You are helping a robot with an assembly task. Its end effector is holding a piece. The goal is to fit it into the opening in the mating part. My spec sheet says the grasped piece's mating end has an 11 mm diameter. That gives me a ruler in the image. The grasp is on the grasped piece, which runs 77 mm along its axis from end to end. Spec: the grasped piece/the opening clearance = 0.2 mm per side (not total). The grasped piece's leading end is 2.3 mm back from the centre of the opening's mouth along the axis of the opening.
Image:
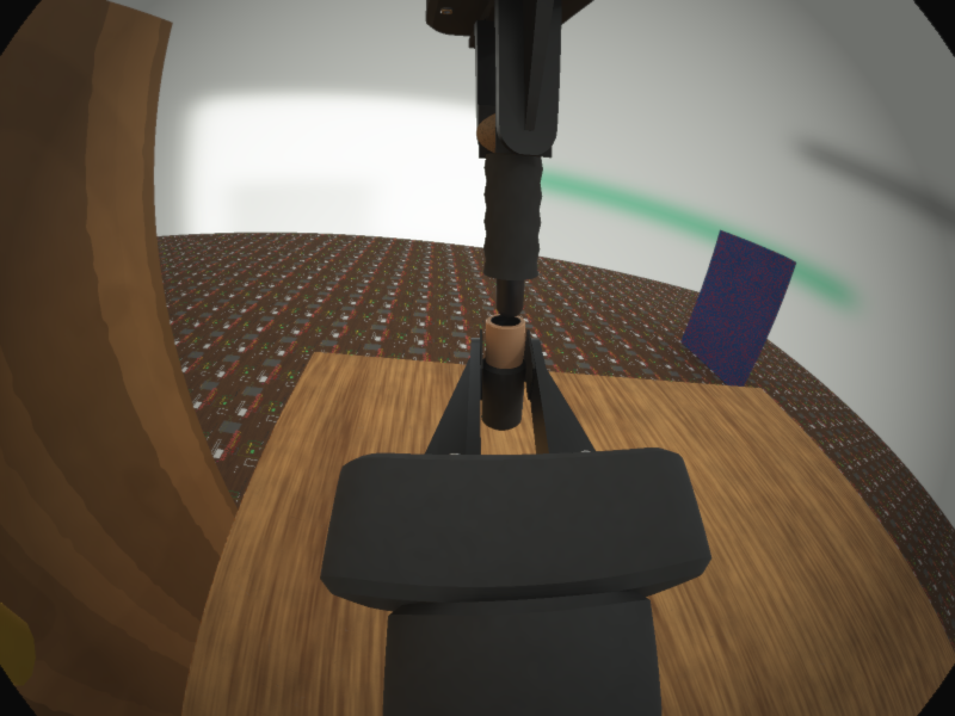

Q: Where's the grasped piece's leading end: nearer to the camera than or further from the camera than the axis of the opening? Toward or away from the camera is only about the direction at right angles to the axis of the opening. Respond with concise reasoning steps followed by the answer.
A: Tip at (509, 312), opening at (505, 320)
Gap along the axis ≈ 2.3 mm
Pushed straight in, it lands at (509, 318)
Its miss has a component of 2.4 px further from the camera
Scale that way ≈ 0.95 px/mm
Offset = 2.4 / 0.95 = 2.5 mm
Answer: Further
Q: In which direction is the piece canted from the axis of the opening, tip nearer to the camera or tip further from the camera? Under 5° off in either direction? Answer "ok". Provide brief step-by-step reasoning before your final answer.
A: If it were straight, the piece would be seen about 69° from end-on
It's seen about 69° from end-on
Its rear end leans 69 - 69 = 0°
Answer: ok
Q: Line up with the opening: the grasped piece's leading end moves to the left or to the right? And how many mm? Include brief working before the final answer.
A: Tip at (509, 312), opening at (505, 320)
Gap along the axis ≈ 2.3 mm
Pushed straight in, it lands at (509, 318)
Its miss has a component of 3.3 px to the right
Scale that way ≈ 2.51 px/mm
Offset = 3.3 / 2.51 = 1.3 mm
Answer: 1.3 mm left
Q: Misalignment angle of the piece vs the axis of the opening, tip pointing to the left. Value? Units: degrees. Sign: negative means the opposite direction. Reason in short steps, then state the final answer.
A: Tip at (509, 312)
50 mm back along its center line: (513, 185)
If it were straight, that would be at (513, 185)
The difference has a component of 0.0 px to the right
At about 2.79 px/mm, that's 0.0 / 2.79 = 0.0 mm
Its rear end leans asin(0.0 / 50) = 0° that way
Answer: 0
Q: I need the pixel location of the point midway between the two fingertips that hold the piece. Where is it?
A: (512, 157)
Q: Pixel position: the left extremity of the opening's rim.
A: (491, 319)
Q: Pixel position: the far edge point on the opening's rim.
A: (506, 315)
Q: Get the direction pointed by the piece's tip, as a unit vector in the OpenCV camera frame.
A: [0.00, 0.87, 0.49]
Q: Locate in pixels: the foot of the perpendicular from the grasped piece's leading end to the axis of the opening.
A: (506, 315)
